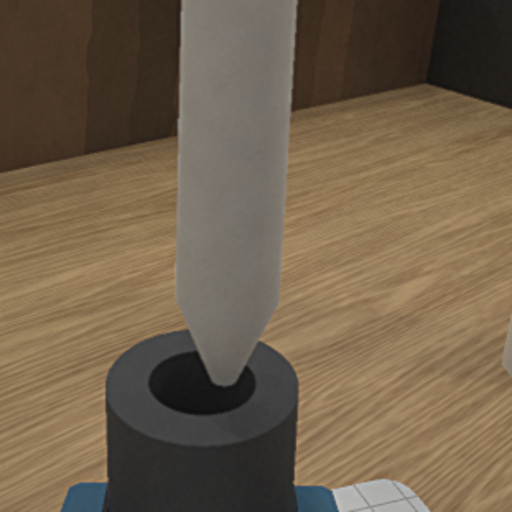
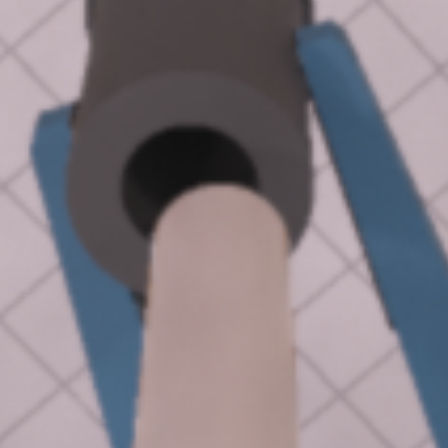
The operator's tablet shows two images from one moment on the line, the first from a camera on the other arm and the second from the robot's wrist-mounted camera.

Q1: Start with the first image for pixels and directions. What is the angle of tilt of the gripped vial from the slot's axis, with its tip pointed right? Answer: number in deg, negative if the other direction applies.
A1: -0.9

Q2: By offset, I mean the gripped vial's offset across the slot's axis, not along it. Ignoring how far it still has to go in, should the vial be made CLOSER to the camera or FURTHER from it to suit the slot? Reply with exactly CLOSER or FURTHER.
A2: FURTHER

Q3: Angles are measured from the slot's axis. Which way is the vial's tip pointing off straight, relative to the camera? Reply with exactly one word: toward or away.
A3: toward

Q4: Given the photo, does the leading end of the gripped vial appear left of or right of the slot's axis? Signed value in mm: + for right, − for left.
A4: +2.6
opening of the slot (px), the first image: (202, 381)
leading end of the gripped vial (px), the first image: (223, 378)
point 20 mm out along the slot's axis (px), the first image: (204, 233)
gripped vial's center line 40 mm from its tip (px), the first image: (237, 51)
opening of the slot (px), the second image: (189, 189)
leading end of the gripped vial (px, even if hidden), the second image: (221, 205)
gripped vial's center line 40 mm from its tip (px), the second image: (218, 396)
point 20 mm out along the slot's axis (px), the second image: (184, 282)
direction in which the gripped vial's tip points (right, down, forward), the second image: [0.00, -0.23, 0.97]
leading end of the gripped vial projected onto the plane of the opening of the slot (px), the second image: (221, 197)
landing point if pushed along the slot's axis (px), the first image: (223, 390)
